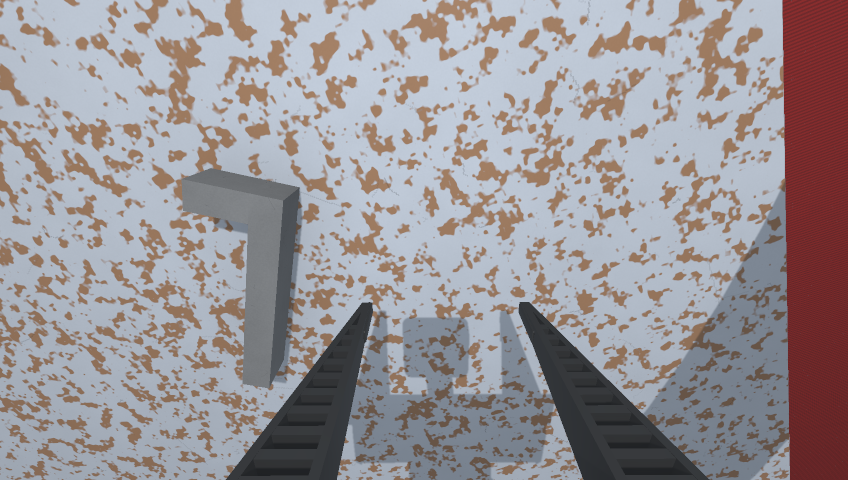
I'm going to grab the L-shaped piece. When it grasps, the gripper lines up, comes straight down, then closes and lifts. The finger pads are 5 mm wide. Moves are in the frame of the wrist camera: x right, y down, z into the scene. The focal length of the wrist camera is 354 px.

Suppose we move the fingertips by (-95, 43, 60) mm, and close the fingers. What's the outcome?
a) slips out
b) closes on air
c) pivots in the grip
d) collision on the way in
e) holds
e
